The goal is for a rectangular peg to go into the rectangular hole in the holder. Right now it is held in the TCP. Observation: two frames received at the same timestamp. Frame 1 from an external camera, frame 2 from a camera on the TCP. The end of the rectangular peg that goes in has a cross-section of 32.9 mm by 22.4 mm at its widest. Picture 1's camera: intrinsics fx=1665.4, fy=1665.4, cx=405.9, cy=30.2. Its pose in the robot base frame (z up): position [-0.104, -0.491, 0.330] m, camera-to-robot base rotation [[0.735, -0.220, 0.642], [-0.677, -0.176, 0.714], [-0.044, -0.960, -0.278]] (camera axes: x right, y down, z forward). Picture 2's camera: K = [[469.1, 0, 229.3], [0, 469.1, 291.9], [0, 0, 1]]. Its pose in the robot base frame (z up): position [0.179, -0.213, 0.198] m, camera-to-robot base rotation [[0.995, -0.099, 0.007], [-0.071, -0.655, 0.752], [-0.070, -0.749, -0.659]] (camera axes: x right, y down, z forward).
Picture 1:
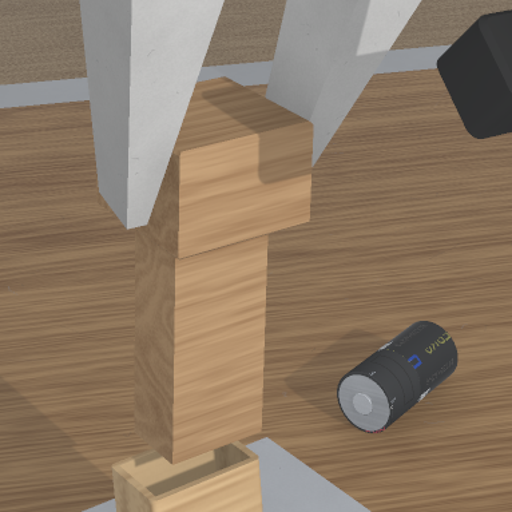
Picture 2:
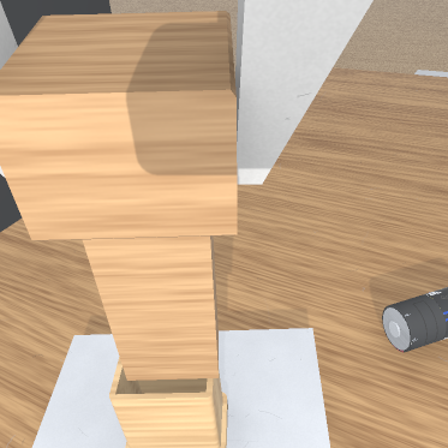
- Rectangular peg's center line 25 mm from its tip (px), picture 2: [167, 310]
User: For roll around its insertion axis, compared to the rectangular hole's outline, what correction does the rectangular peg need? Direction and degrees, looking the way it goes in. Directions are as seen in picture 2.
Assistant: Clockwise 2.6°
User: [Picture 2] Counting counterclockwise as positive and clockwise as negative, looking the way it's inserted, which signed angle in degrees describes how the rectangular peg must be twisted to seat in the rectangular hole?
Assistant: -2.6°
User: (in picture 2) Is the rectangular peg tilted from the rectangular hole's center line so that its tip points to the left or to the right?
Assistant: Left
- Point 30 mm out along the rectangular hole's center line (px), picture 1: [177, 375]
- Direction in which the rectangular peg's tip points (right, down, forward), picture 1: [-0.06, 0.95, 0.32]
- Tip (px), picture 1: [198, 431]
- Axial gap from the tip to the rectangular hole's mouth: 9 mm
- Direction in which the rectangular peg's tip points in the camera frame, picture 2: [0.02, 0.69, 0.73]
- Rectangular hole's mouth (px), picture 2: [164, 368]
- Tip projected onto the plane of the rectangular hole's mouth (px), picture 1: [200, 456]
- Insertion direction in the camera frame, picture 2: [0.07, 0.75, 0.66]
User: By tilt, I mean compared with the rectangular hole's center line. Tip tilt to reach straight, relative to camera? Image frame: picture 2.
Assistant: 6.0° toward the camera.
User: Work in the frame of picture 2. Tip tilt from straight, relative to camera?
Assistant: 6.0° away from the camera.
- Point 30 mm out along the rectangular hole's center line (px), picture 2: [150, 312]
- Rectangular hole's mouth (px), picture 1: [185, 461]
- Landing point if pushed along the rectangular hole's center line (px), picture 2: [178, 368]
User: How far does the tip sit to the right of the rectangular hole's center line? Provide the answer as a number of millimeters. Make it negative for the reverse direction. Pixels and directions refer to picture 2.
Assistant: 5
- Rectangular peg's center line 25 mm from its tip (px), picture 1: [199, 361]
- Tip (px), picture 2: [174, 353]
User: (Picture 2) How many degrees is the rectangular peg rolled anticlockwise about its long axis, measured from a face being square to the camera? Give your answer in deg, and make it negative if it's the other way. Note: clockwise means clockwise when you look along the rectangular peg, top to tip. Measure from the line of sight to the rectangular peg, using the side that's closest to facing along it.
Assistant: -11.1
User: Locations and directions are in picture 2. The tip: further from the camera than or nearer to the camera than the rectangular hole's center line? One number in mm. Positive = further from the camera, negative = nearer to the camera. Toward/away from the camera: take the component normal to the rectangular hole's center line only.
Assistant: -2
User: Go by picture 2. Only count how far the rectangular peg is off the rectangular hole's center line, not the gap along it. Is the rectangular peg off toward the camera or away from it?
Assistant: toward
